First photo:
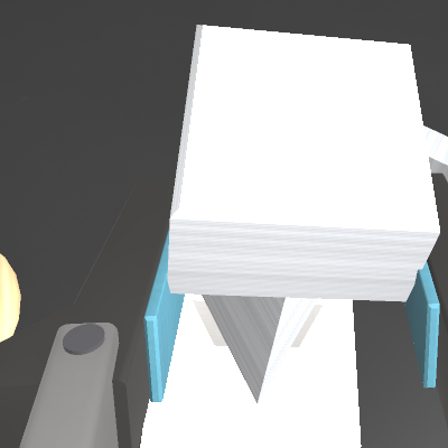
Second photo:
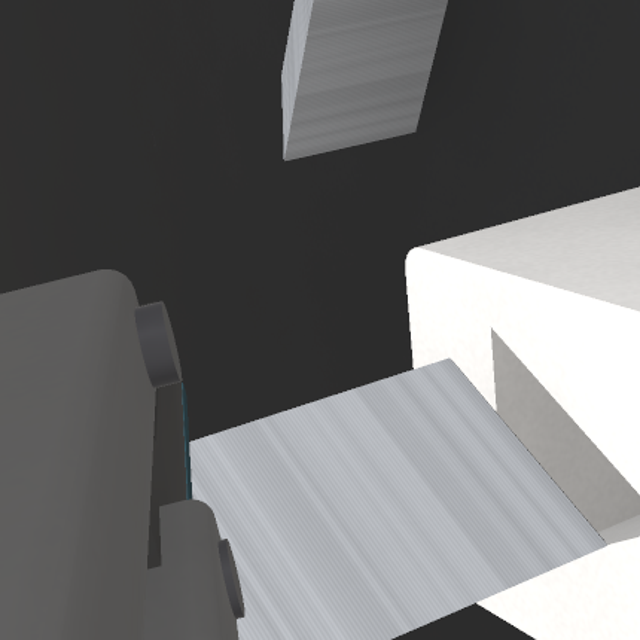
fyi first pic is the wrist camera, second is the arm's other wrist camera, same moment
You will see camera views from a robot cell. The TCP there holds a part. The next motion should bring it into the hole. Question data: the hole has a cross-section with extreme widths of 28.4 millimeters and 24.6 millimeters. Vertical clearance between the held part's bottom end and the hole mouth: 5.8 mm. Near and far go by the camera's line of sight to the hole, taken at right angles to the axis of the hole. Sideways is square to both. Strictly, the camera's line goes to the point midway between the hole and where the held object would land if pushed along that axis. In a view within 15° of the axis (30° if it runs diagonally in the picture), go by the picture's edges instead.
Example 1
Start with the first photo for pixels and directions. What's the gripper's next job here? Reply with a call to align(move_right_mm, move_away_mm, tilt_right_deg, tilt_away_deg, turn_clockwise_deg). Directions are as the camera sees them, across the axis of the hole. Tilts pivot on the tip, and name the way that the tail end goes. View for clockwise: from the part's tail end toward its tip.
align(0.1, 0.1, 0, 0, 0)
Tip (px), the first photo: (259, 328)
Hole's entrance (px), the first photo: (257, 340)
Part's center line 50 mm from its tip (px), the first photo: (291, 187)
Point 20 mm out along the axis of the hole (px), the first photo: (267, 294)
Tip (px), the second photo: (507, 493)
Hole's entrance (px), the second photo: (550, 474)
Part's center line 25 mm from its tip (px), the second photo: (298, 574)
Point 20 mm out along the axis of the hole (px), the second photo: (393, 536)
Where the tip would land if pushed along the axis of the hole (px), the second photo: (551, 476)
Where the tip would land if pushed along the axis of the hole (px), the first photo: (256, 340)
